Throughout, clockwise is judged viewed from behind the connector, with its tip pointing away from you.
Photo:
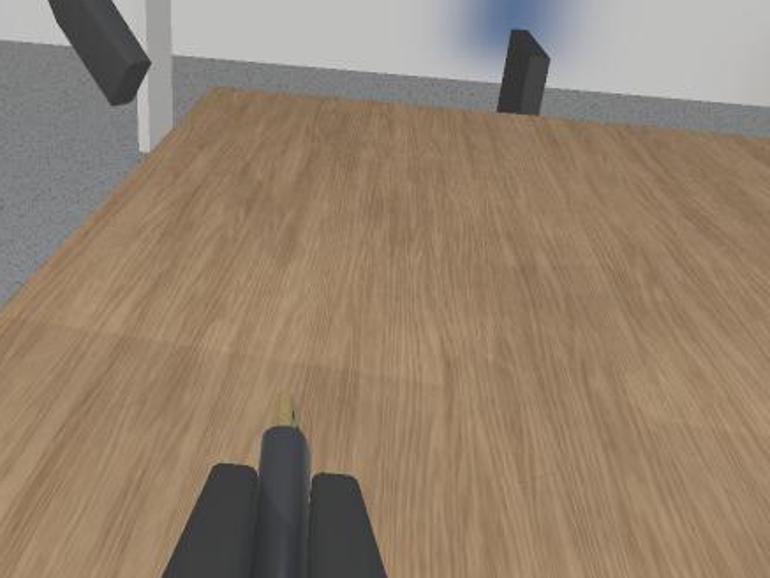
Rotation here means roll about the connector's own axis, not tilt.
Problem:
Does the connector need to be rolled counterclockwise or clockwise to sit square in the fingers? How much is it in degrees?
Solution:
15° clockwise
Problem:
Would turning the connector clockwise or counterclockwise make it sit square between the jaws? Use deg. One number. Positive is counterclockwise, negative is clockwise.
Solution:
-15
